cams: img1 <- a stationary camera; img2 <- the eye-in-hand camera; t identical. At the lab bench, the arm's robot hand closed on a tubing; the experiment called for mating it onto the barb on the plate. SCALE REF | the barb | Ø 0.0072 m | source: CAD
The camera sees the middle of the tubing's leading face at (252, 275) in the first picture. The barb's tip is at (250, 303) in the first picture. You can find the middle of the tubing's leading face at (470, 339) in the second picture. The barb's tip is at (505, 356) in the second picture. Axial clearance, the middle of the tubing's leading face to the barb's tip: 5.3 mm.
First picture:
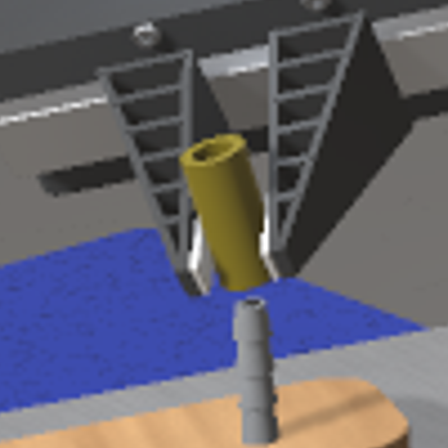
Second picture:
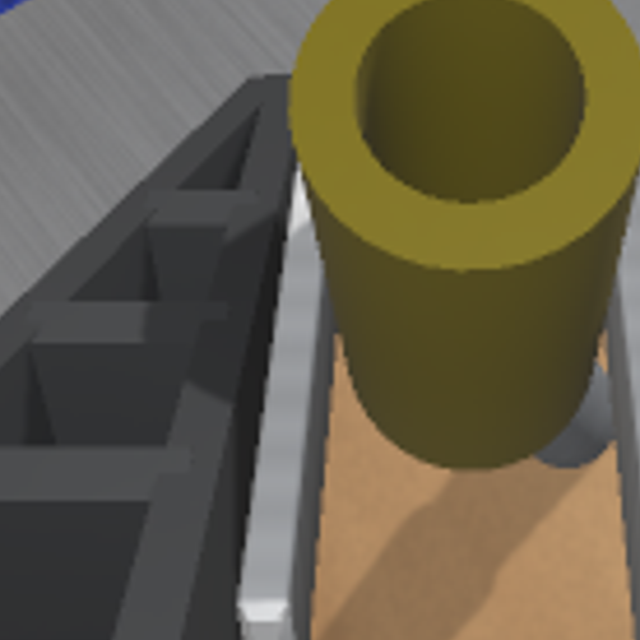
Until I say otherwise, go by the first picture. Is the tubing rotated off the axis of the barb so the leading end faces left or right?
right

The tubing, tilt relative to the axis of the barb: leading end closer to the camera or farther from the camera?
farther

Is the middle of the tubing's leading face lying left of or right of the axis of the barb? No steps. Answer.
right
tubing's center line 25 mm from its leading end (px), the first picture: (213, 154)
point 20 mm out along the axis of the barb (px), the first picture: (241, 198)
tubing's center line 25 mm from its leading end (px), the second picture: (469, 103)
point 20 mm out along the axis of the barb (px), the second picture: (424, 284)
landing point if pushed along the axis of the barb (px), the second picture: (489, 354)
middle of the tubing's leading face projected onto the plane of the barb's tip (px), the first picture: (254, 303)

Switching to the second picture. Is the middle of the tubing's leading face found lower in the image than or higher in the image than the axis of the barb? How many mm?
0 mm

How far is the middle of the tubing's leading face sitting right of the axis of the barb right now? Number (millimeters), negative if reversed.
-1
